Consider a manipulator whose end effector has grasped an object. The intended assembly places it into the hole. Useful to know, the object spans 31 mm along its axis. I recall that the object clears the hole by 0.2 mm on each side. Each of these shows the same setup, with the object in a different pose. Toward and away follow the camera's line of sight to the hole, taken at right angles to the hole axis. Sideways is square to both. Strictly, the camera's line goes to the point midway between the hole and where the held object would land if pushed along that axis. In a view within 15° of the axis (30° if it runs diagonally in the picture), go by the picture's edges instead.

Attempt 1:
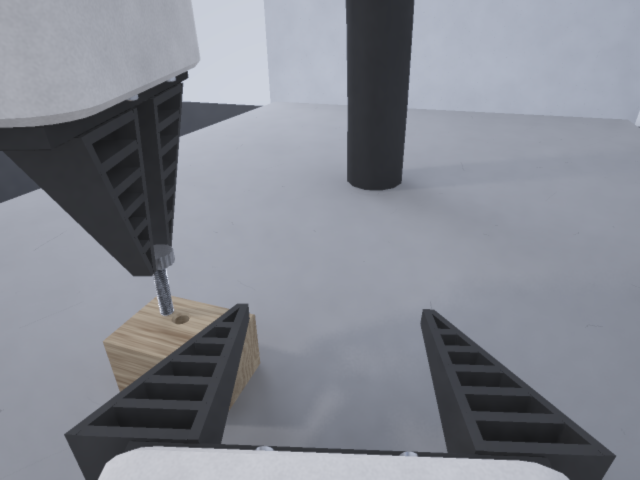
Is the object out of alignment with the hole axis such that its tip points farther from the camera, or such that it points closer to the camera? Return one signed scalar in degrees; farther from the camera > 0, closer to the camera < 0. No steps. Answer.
-2
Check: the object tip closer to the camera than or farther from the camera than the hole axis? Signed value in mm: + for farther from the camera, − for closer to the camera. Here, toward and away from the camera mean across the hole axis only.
6.8
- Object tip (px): (167, 312)
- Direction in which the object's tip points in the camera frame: [0.00, 0.90, 0.43]
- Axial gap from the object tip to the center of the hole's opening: 0.3 mm

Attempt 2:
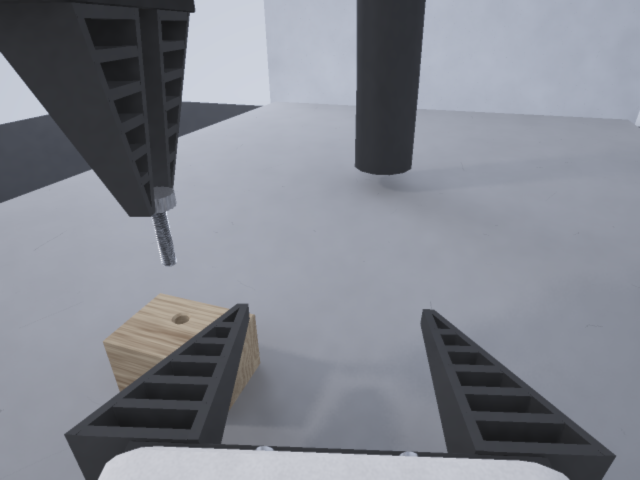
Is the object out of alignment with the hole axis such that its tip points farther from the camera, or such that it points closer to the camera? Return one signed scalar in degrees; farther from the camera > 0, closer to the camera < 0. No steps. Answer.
0
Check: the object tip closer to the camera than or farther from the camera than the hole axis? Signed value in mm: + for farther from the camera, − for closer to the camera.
0.0
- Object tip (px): (169, 263)
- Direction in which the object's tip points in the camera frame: [0.01, 0.88, 0.47]
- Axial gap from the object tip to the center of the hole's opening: 28.5 mm

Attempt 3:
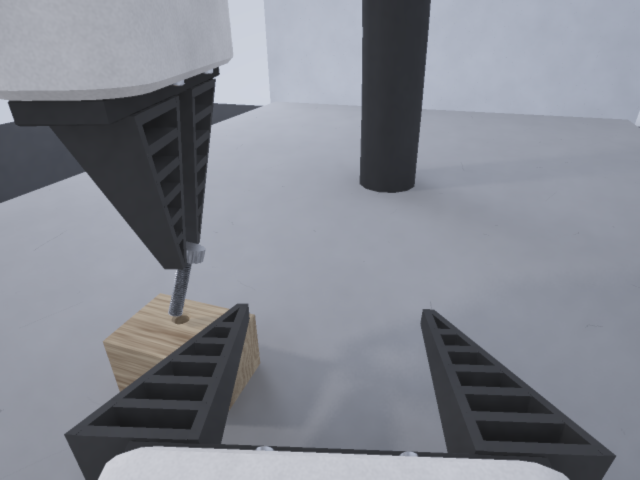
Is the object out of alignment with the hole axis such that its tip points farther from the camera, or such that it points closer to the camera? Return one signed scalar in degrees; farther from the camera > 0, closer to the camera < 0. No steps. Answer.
-10
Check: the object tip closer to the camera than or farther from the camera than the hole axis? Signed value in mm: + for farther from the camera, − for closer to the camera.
-2.7
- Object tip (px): (175, 314)
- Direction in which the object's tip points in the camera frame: [-0.24, 0.95, 0.18]
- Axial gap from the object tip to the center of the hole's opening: 5.0 mm

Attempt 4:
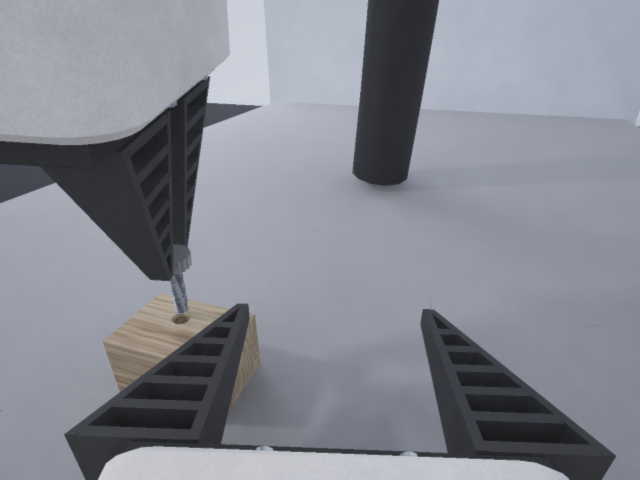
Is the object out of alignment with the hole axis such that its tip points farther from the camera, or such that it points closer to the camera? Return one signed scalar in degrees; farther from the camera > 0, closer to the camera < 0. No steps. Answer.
7
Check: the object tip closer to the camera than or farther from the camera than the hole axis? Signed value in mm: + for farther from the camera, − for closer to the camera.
2.0
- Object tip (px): (182, 310)
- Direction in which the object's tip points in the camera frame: [-0.06, 0.83, 0.55]
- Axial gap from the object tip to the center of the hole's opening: 2.8 mm

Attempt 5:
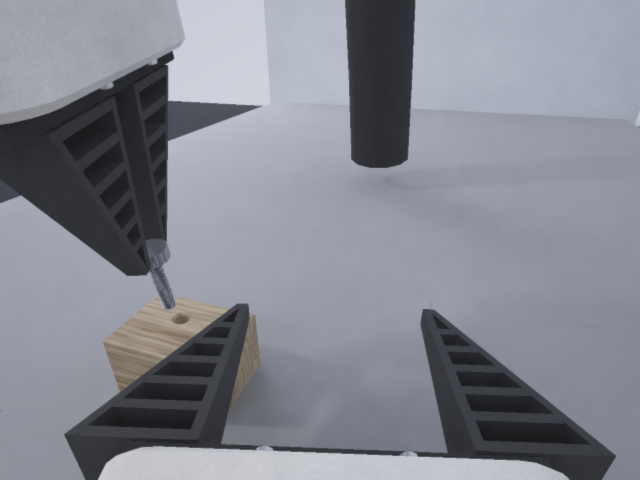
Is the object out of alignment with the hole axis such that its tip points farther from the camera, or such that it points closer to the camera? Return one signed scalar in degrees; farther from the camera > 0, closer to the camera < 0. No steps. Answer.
4
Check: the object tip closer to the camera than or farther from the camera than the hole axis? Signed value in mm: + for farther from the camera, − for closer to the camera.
2.9
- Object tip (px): (169, 306)
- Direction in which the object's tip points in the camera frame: [0.06, 0.83, 0.55]
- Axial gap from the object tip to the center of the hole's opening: 5.9 mm

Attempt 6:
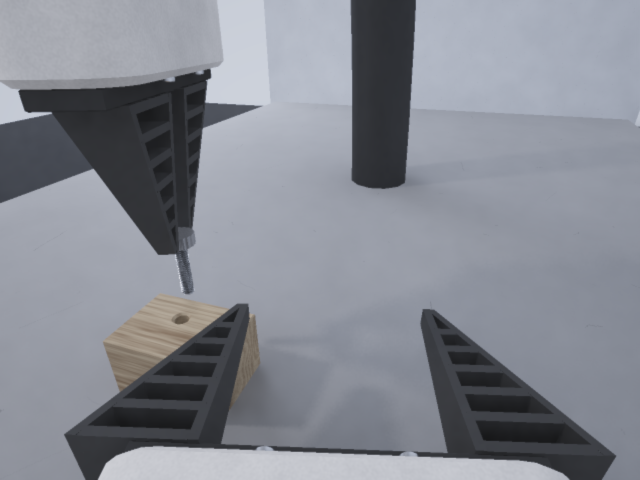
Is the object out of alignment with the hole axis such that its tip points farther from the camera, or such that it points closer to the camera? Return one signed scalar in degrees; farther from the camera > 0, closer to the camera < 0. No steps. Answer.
-2
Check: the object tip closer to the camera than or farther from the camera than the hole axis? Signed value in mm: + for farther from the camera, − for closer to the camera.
16.7
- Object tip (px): (188, 291)
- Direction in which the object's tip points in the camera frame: [0.01, 0.90, 0.44]
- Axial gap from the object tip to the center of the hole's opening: 2.0 mm

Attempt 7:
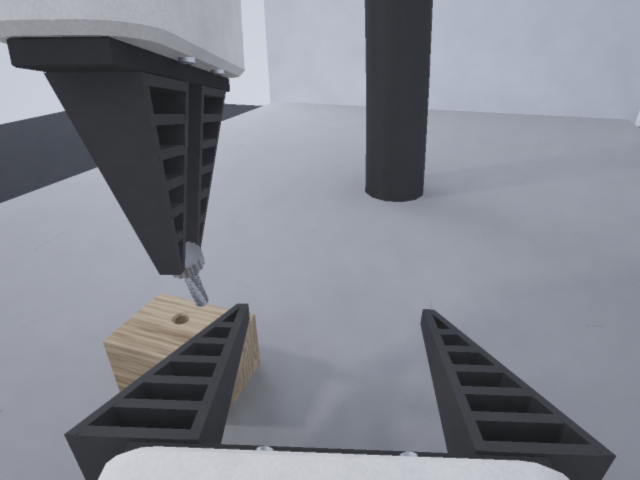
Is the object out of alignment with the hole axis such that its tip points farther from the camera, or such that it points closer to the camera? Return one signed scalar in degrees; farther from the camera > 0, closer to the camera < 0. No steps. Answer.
18
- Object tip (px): (201, 301)
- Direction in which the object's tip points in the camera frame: [0.02, 0.68, 0.73]
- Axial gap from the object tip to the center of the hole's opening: 8.7 mm

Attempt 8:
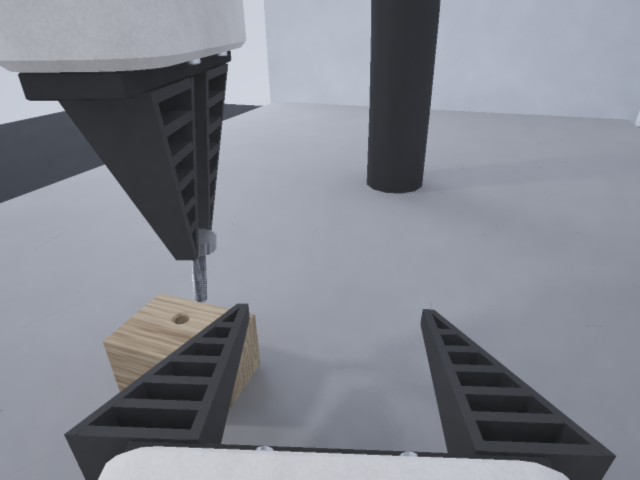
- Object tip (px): (200, 299)
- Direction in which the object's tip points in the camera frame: [-0.10, 0.88, 0.46]
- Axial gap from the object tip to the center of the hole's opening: 9.4 mm
